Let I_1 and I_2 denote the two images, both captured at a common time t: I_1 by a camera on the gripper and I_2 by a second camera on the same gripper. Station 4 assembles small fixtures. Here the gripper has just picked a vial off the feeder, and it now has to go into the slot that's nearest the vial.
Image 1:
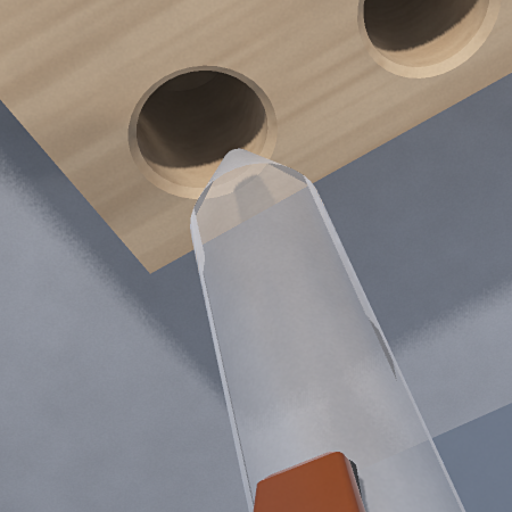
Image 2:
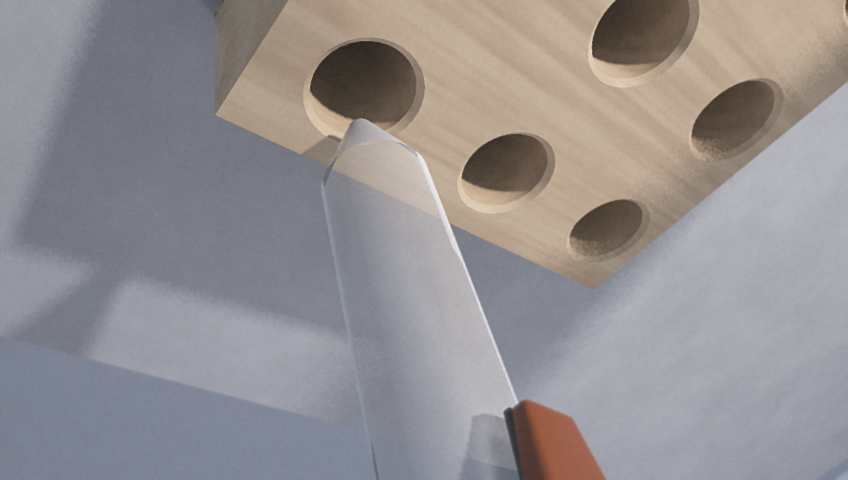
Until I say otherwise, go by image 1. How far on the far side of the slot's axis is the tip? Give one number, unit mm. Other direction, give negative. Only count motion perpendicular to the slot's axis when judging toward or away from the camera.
7.4
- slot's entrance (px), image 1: (204, 135)
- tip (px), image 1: (237, 161)
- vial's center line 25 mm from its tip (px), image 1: (257, 219)
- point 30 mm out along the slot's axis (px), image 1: (223, 204)
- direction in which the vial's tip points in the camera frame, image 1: [-0.25, -0.57, 0.78]
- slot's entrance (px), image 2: (365, 95)
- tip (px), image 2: (360, 129)
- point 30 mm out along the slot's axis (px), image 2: (385, 158)
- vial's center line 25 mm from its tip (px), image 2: (375, 183)
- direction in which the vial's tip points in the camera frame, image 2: [-0.23, -0.69, 0.68]
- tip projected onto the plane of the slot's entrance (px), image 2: (358, 122)
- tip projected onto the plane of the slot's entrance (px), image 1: (235, 155)
